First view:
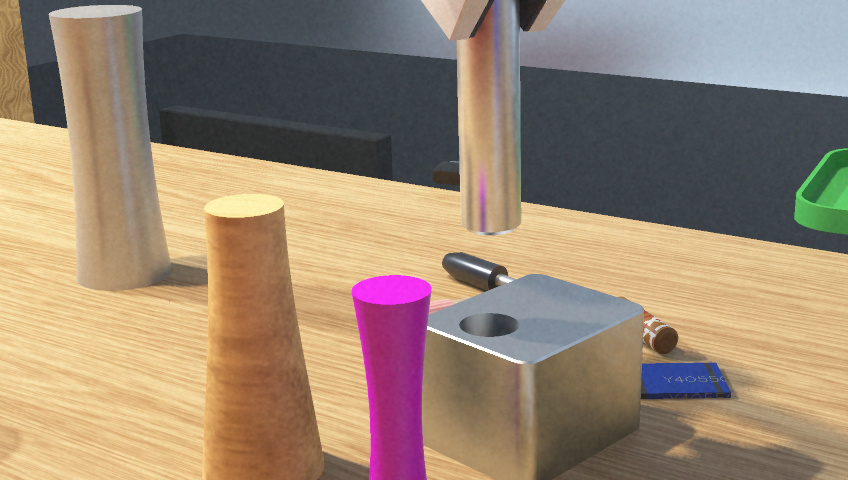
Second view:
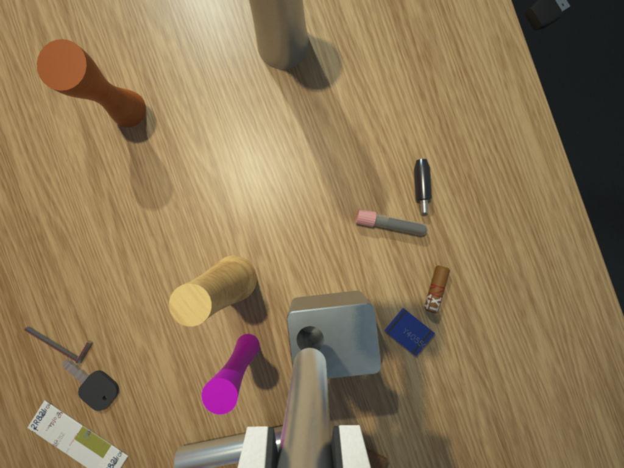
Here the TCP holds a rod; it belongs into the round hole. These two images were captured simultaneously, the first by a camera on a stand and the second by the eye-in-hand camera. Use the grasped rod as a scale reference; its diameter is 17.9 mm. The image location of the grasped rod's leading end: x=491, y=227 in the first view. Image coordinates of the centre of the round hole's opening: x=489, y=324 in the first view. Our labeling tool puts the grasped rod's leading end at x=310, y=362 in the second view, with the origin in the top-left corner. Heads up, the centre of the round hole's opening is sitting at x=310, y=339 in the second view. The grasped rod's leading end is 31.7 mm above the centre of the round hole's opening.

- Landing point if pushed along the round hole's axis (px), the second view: x=310, y=341
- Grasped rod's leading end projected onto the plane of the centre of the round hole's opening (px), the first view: x=491, y=325
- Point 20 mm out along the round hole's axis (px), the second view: x=310, y=352

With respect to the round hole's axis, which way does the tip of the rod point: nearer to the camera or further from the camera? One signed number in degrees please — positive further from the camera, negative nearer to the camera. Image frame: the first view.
1
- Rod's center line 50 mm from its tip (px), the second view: x=306, y=421
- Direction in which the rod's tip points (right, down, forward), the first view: [0.03, 0.94, 0.34]
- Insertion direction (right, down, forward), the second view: [0.03, -0.01, 1.00]
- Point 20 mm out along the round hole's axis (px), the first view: x=489, y=263

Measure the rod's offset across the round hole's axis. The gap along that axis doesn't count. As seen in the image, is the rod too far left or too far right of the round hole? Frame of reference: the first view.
Too far right

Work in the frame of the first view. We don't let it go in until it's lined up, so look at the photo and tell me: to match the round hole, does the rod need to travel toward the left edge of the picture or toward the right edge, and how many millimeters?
Toward the left edge, 1 mm
